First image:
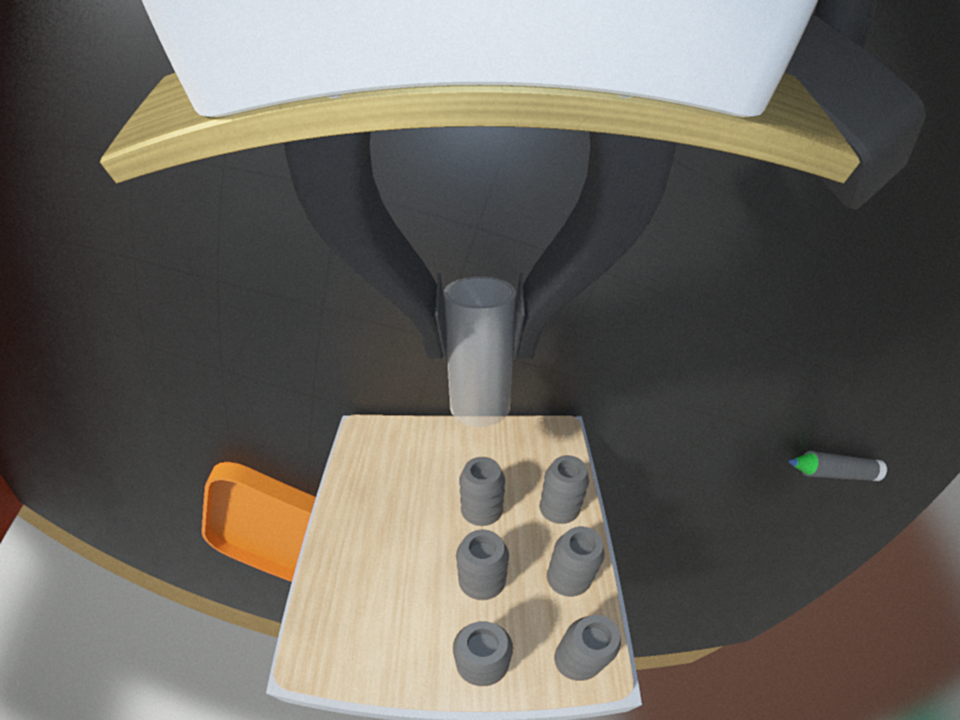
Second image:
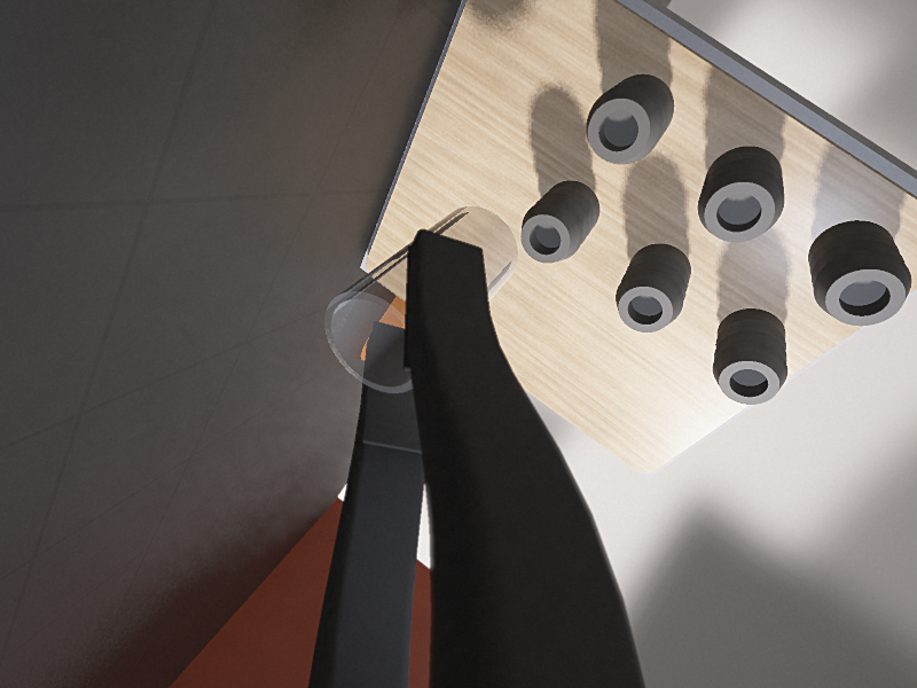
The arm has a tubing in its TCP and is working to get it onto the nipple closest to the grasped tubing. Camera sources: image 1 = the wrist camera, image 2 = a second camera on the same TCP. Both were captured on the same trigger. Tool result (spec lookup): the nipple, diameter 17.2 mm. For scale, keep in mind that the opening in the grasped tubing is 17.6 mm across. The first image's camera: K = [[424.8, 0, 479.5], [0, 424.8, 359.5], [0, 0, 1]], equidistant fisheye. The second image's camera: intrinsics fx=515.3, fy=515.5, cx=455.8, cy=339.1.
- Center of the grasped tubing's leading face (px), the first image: [480, 406]
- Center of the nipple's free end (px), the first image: [482, 470]
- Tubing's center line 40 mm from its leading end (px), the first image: [479, 302]
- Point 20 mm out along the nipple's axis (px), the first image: [482, 431]
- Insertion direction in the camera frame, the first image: [0.00, 0.81, 0.58]
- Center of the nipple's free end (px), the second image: [544, 239]
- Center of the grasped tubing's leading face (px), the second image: [477, 248]
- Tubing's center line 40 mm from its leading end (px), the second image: [384, 334]
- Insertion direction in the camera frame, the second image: [0.44, -0.51, 0.74]
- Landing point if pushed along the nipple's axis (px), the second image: [510, 218]
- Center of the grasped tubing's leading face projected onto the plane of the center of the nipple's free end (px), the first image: [480, 448]

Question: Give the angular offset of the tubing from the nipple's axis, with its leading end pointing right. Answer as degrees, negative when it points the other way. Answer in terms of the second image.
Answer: 0

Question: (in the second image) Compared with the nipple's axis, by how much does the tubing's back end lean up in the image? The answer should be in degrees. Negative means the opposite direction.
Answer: 0

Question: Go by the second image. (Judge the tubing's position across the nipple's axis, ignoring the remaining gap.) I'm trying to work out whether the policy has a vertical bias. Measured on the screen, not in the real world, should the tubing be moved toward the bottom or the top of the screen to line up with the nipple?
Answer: Bottom
